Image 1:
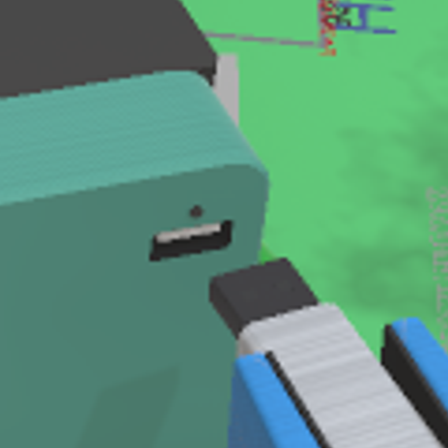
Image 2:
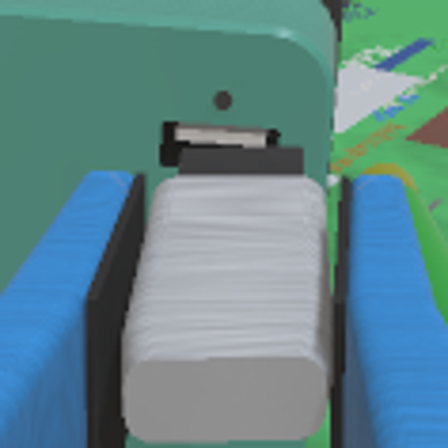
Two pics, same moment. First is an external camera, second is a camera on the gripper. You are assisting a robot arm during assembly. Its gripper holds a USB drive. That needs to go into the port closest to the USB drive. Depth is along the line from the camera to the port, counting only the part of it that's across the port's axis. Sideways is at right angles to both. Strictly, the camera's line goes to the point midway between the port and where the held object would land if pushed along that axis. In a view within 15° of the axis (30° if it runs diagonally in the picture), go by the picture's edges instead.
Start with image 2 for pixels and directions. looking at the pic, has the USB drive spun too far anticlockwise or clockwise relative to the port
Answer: anticlockwise
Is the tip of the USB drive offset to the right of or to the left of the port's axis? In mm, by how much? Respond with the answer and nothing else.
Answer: Right, 2.7 mm
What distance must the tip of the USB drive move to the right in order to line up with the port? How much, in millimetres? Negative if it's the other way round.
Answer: -2.7
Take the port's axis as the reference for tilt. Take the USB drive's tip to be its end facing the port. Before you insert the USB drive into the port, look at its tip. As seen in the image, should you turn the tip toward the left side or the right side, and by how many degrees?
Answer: The right side, 2 degrees
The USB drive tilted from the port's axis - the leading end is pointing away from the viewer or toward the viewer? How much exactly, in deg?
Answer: Away, 1°
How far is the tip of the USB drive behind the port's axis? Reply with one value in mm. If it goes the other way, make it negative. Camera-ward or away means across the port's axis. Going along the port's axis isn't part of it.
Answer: -2.6
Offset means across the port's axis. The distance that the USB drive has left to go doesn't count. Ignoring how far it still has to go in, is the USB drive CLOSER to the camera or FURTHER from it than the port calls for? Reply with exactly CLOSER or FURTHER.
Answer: CLOSER
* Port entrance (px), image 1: [191, 240]
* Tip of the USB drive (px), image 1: [247, 277]
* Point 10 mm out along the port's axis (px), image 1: [220, 285]
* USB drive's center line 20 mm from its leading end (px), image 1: [313, 368]
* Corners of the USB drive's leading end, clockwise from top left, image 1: [209, 275], [286, 254], [284, 279], [207, 300]
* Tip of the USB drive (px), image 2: [242, 167]
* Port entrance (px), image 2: [219, 148]
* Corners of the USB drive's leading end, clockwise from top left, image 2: [181, 146], [303, 146], [302, 189], [181, 189]
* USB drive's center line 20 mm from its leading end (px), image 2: [237, 243]
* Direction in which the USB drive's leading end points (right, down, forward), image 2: [-0.09, -0.17, 0.98]
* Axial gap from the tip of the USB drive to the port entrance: 11.9 mm
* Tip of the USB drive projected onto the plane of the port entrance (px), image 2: [249, 129]
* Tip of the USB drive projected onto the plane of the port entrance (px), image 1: [212, 224]
